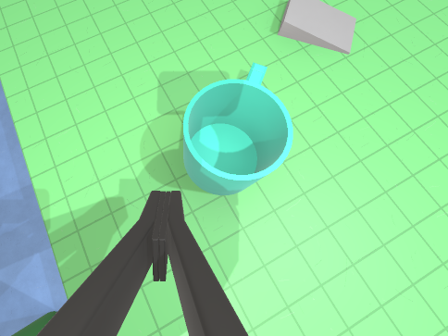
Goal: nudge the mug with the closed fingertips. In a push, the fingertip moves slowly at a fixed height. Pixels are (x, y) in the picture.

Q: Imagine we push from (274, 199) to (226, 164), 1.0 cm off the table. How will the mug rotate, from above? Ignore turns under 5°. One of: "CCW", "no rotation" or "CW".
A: CW

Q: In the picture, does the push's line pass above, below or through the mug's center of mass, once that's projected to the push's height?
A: Below it

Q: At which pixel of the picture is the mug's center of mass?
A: (229, 140)

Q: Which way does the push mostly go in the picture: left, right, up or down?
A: left
